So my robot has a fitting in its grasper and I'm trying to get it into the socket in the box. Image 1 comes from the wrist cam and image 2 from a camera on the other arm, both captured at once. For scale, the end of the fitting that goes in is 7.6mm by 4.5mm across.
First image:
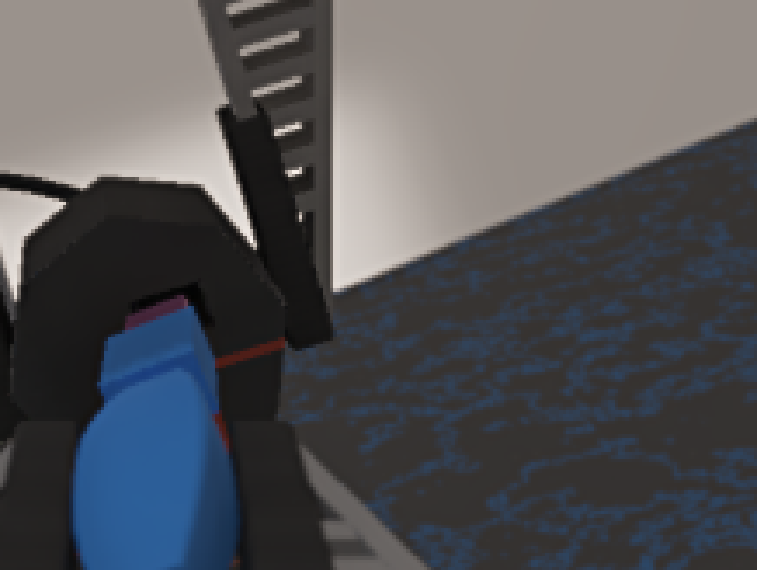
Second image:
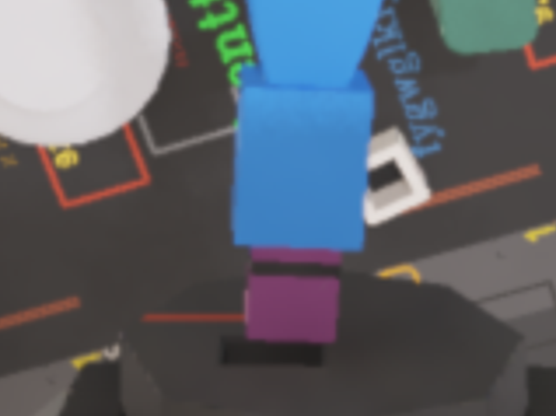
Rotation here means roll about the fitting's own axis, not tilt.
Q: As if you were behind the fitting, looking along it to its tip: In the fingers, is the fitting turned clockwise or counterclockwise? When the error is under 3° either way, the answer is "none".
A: Counterclockwise

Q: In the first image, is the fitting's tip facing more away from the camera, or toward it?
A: Away

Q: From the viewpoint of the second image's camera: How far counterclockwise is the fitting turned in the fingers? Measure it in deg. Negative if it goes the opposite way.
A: +21

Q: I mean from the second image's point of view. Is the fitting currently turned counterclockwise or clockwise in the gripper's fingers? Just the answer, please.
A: Counterclockwise

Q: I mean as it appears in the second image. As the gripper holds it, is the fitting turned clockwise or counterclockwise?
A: Counterclockwise
